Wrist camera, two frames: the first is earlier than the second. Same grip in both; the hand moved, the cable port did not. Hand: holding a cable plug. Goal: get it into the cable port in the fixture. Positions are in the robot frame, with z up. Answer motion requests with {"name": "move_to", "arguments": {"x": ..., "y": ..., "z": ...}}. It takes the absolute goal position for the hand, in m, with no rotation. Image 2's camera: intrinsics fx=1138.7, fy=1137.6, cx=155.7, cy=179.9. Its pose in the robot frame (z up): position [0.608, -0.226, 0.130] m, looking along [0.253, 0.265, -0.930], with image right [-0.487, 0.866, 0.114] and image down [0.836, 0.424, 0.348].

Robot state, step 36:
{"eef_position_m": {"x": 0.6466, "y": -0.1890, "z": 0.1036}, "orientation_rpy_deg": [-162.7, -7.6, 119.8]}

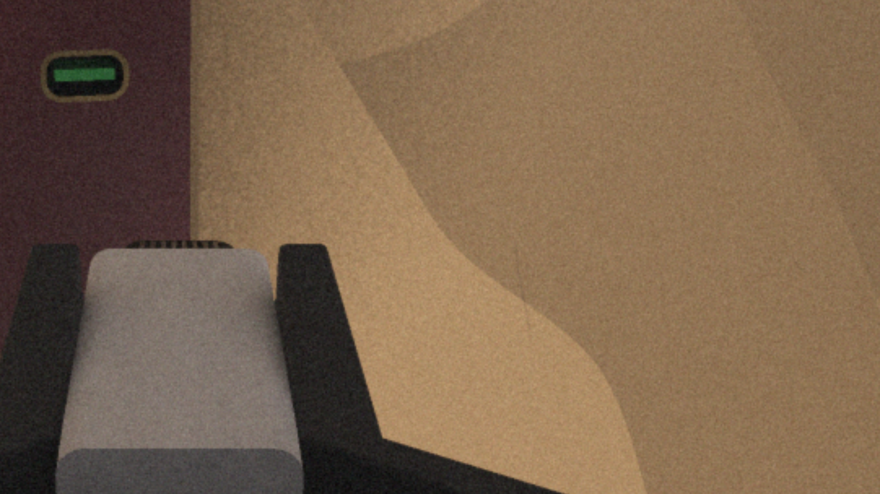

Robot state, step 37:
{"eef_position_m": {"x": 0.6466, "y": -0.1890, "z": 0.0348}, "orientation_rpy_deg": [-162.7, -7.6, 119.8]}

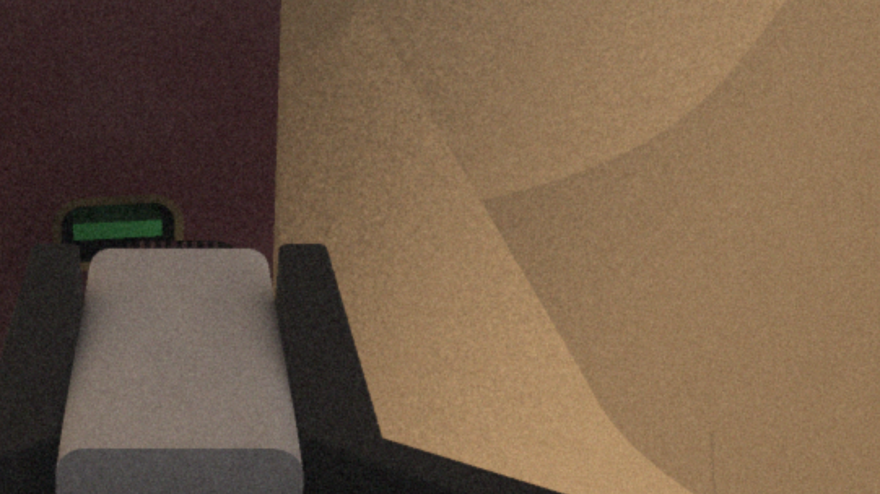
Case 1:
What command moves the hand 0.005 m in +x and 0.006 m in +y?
{"name": "move_to", "arguments": {"x": 0.6516, "y": -0.1830, "z": 0.0348}}
